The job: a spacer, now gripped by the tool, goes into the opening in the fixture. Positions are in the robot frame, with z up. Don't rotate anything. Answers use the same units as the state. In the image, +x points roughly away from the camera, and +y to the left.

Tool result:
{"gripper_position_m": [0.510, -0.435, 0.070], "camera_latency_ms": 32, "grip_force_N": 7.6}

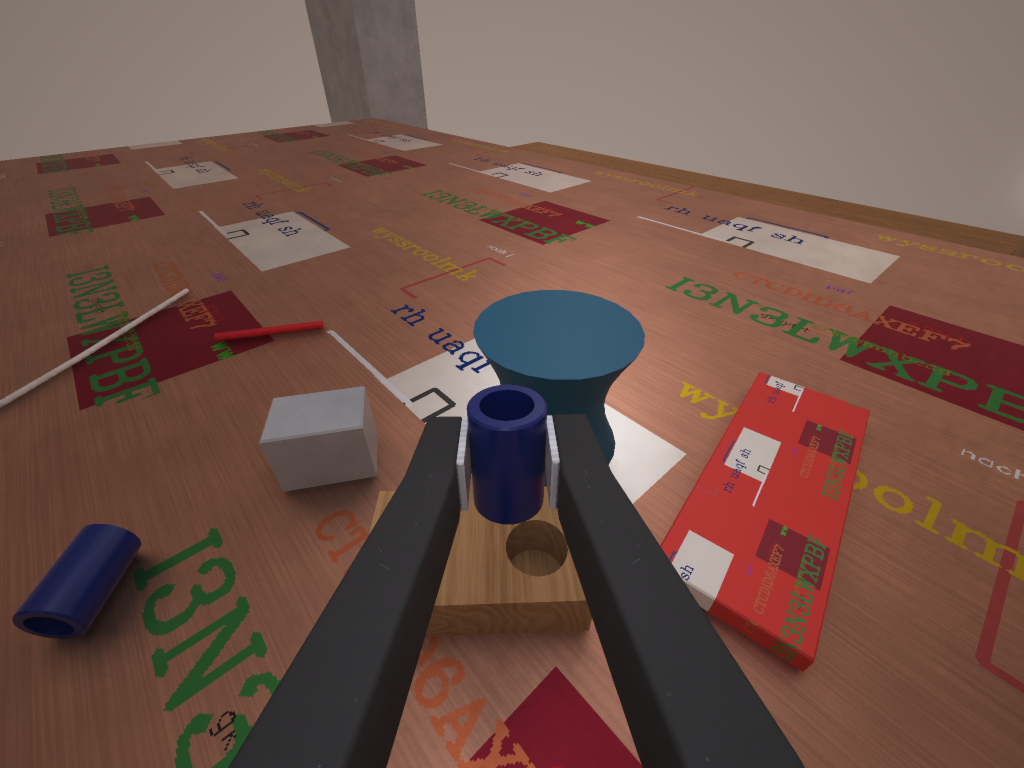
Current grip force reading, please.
7.6 N
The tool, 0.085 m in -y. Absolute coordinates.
[0.510, -0.520, 0.070]
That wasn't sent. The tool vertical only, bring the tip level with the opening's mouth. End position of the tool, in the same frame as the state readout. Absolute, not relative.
[0.510, -0.435, 0.038]
